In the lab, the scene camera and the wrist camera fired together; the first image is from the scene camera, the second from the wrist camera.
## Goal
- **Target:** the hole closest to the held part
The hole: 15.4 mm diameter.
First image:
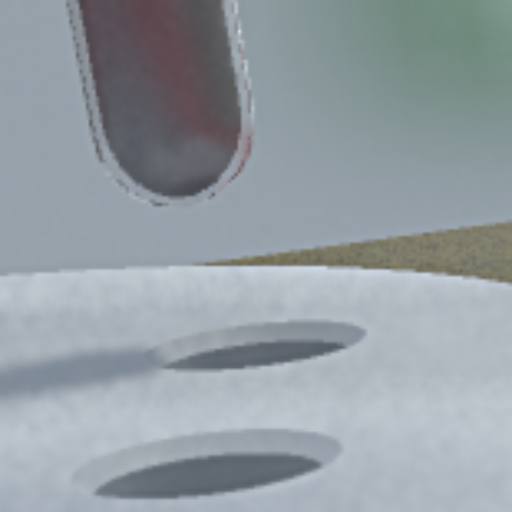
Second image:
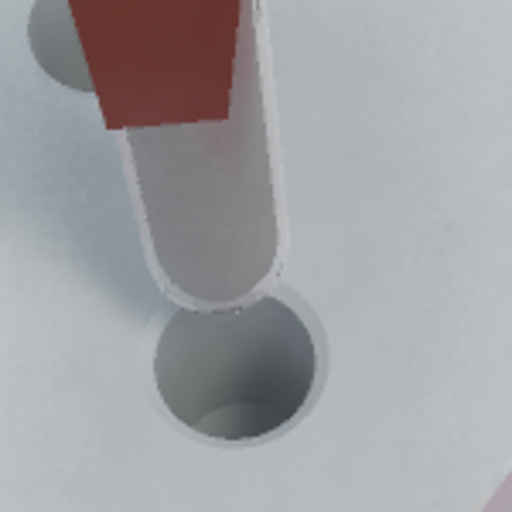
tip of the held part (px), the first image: [187, 205]
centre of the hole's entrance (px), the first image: [253, 344]
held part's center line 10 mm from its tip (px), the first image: [164, 74]
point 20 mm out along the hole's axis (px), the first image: [222, 86]
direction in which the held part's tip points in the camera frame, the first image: [0.15, 0.92, 0.36]
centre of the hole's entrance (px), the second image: [233, 358]
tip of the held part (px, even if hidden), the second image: [221, 273]
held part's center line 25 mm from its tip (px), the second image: [198, 134]
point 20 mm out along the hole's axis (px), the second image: [224, 274]
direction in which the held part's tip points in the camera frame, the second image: [0.12, 0.39, 0.91]
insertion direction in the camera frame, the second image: [0.09, 0.34, 0.93]
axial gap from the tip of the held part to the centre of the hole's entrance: 11.3 mm
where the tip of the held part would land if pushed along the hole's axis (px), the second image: [227, 319]
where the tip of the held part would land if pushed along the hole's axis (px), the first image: [206, 347]
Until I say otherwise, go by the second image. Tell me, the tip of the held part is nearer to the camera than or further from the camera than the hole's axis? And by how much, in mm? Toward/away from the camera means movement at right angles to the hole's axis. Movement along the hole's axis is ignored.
further, 4.0 mm
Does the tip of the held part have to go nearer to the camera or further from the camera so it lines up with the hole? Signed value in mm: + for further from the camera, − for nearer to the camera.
-4.0
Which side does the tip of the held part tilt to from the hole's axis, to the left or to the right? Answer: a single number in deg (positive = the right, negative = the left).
1
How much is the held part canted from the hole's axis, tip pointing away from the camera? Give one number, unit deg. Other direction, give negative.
-3
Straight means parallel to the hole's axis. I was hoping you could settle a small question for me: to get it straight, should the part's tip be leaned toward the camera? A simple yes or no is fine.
No
